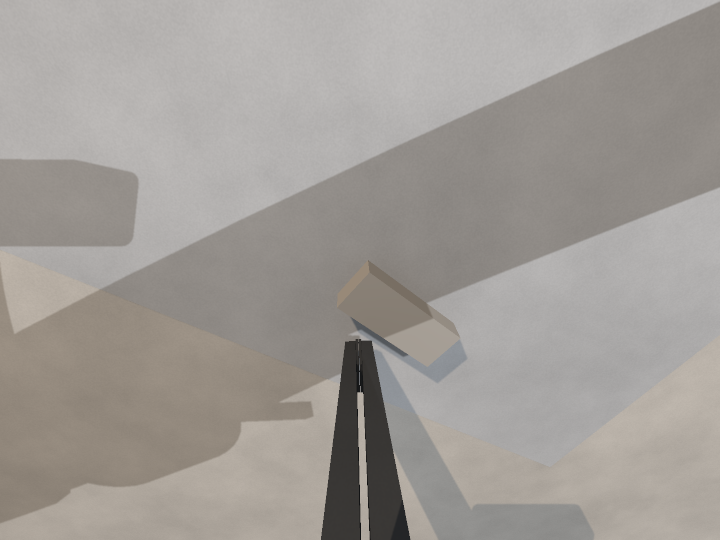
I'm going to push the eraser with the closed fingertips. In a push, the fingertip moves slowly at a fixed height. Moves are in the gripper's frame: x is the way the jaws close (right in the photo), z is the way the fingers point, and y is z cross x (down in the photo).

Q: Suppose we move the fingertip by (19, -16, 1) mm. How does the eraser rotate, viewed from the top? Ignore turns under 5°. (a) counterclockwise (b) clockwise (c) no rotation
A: a

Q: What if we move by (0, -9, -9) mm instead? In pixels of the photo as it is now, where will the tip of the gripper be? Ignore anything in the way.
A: (358, 352)
